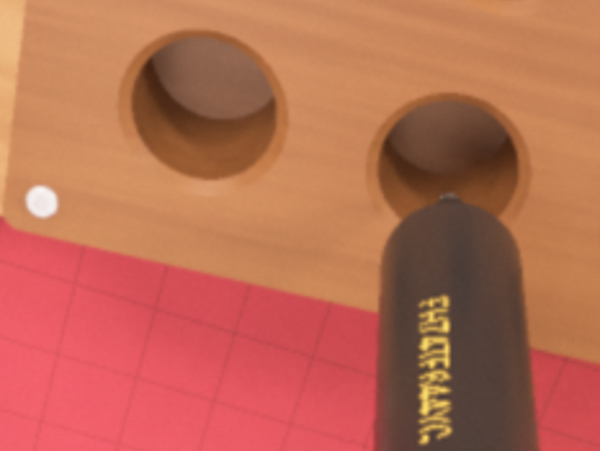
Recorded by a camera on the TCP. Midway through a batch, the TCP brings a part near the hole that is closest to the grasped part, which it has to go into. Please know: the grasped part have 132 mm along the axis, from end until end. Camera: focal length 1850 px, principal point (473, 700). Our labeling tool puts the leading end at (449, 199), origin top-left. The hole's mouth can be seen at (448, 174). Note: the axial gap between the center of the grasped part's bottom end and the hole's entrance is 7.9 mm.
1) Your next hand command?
It's lined up and straight, so push it straight in.
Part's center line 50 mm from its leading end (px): (454, 367)
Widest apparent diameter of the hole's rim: 142 px
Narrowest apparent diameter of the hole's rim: 136 px
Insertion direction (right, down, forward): [-0.02, -0.62, 0.79]
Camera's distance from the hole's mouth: 27.6 cm
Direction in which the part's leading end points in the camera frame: [-0.02, -0.61, 0.79]
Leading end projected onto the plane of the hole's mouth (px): (448, 177)
